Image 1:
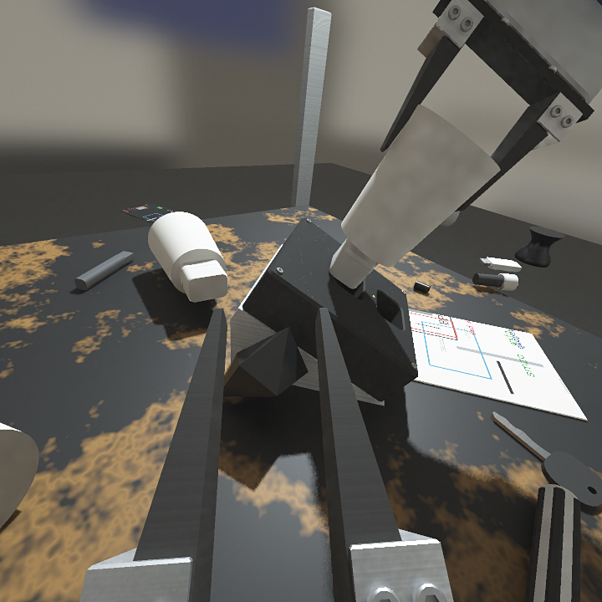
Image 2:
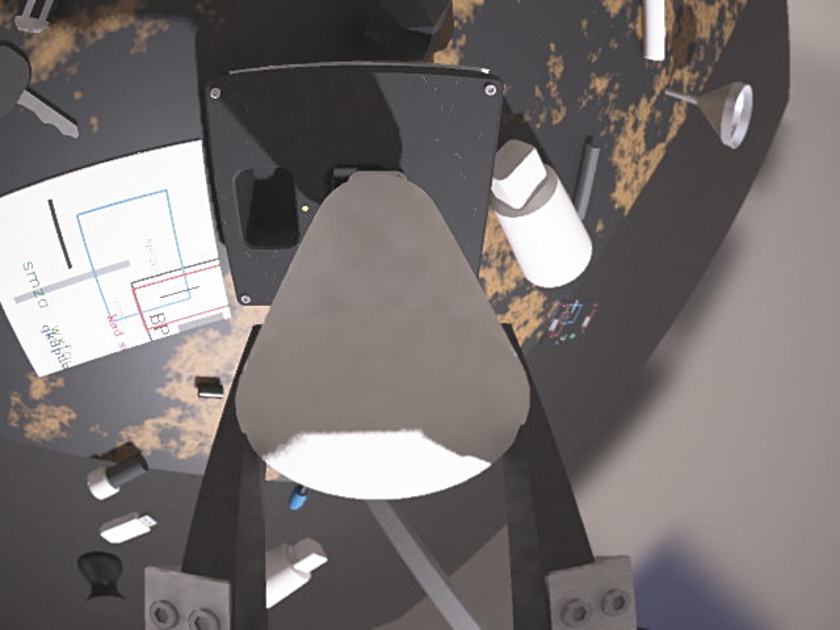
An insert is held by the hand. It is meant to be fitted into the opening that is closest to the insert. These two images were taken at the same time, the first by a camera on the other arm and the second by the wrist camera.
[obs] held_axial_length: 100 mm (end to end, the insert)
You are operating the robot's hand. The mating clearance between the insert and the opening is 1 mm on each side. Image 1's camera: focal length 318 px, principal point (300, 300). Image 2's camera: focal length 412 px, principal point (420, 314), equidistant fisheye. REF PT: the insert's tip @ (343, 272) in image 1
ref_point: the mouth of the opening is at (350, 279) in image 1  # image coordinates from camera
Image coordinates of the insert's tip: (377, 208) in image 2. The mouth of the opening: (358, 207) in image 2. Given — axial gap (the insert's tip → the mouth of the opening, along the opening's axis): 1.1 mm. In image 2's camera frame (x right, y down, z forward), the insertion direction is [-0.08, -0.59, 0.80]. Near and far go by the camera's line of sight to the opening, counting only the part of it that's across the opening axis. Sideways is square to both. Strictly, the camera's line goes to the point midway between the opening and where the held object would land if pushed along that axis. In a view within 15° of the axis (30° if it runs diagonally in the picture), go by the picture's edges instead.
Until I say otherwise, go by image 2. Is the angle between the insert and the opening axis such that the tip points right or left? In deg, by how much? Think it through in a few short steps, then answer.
Tip at (377, 208)
50 mm back along its center line: (378, 281)
If it were straight, that would be at (375, 276)
The difference has a component of 4.1 px right
At about 3.64 px/mm, that's 4.1 / 3.64 = 1.1 mm
Its rear end leans asin(1.1 / 50) = 1° that way, so its tip points left
So: 1° left
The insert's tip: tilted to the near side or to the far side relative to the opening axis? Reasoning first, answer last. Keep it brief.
If it were straight, the insert would be seen about 22° from end-on
It's seen about 23° from end-on
Its rear end leans 23 - 22 = 1° to the far side, so its tip points to the near side
So: near side
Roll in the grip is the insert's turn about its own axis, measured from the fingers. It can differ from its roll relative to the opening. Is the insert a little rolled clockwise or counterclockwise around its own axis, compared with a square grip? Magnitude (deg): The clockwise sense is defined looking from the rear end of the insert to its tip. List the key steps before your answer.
Across its tip, its midline runs from (350, 208) to (405, 208)
Square in the fingers, that would run from (350, 208) to (405, 208)
So it's rolled about 0°
So: 0°
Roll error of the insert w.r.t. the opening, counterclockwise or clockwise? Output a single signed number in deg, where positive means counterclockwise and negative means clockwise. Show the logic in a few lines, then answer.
Across its tip, its midline runs from (350, 208) to (405, 208)
Matched to the opening, that would run from (350, 208) to (405, 208)
So it's rolled about 0°
So: 0
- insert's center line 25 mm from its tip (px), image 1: (366, 244)
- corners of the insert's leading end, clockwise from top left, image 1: (332, 255), (355, 272), (354, 291), (328, 273)
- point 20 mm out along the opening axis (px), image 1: (369, 259)
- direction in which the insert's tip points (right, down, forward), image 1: [-0.54, 0.67, 0.51]
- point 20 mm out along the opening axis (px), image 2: (354, 228)
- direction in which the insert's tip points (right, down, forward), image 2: [-0.09, -0.62, 0.78]
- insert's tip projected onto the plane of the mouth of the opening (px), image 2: (377, 207)
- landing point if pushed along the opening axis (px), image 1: (342, 273)
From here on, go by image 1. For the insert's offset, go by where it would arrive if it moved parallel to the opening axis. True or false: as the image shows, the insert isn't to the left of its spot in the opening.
False
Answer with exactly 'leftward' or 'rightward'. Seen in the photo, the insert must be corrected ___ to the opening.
rightward
